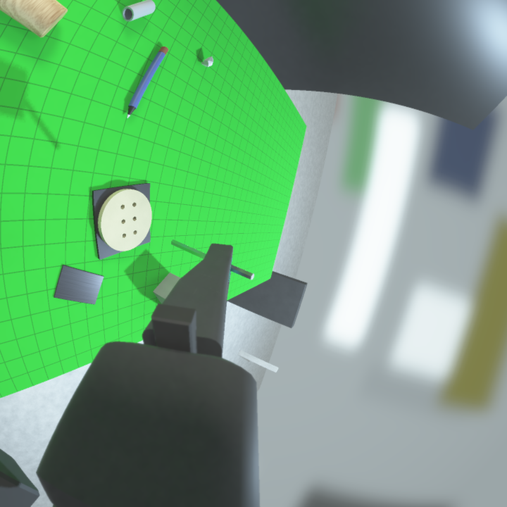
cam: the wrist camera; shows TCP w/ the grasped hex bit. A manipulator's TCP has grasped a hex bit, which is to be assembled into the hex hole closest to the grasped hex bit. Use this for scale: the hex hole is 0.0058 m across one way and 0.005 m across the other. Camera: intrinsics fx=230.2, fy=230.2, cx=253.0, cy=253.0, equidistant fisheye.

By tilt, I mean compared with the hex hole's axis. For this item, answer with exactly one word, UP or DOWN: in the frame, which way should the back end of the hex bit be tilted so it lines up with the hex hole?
UP
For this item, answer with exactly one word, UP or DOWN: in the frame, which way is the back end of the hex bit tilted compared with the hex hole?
DOWN
